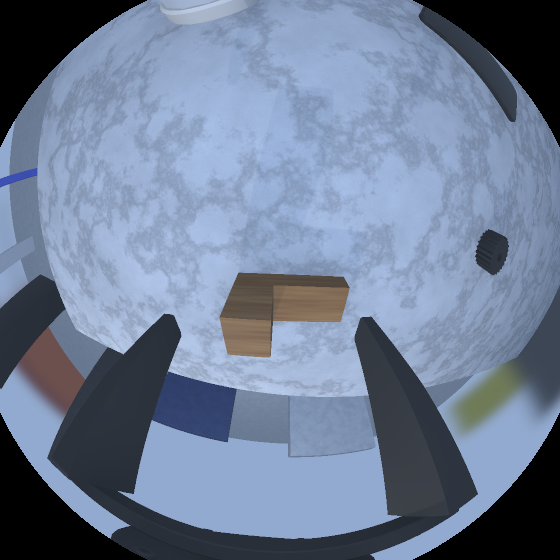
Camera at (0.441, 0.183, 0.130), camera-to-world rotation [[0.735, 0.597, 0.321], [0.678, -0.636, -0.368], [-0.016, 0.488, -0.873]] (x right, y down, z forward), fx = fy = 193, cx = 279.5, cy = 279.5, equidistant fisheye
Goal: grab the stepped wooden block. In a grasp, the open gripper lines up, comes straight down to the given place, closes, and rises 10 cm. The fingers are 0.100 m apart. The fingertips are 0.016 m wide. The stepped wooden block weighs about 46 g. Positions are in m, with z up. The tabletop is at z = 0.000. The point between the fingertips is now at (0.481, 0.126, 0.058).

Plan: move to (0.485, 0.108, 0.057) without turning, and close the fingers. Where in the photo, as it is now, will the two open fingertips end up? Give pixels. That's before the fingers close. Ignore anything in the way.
(174, 340) and (335, 346)

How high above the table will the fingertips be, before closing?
0.057 m

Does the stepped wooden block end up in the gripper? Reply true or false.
false

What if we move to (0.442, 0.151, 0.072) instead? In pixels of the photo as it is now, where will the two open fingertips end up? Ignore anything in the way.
(119, 264) and (365, 260)

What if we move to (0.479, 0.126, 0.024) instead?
(195, 290) and (340, 291)
